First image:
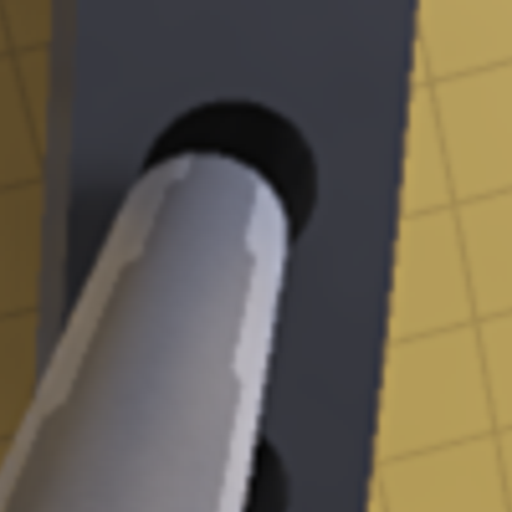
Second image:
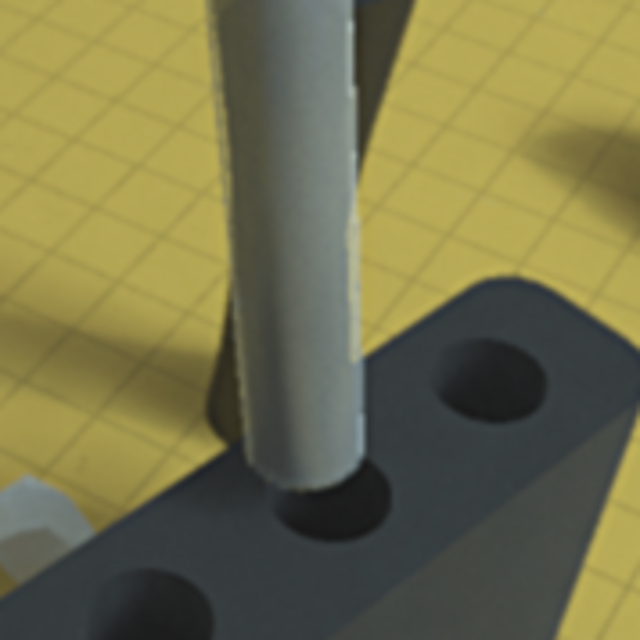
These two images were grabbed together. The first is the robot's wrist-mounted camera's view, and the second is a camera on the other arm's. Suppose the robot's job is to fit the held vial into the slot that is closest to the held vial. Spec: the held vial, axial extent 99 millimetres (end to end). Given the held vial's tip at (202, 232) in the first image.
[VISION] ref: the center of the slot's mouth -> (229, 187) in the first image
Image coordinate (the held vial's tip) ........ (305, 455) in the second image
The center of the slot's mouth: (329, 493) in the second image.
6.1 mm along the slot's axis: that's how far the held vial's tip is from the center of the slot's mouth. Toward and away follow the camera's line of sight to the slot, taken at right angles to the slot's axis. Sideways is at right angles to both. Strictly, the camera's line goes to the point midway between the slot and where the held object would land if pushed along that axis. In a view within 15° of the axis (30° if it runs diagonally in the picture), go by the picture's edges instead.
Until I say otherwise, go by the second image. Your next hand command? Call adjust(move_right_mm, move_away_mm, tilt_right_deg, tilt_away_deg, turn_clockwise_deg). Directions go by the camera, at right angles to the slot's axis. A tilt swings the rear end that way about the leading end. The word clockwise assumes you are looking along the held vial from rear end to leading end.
adjust(3.4, -0.1, 8, -7, 0)
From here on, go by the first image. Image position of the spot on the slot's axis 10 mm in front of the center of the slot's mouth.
(243, 223)
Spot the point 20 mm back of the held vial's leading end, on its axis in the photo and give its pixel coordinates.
(177, 316)
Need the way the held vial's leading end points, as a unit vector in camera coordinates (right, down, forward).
[0.19, -0.16, 0.97]
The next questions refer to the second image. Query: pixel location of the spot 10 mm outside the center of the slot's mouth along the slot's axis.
(337, 437)
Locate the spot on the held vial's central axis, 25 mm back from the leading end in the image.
(294, 277)
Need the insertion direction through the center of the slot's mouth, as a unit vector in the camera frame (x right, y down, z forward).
[-0.02, 0.62, 0.78]
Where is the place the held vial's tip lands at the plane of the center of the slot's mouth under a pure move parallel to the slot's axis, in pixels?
(300, 488)
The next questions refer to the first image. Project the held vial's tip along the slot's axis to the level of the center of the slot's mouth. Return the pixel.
(195, 209)
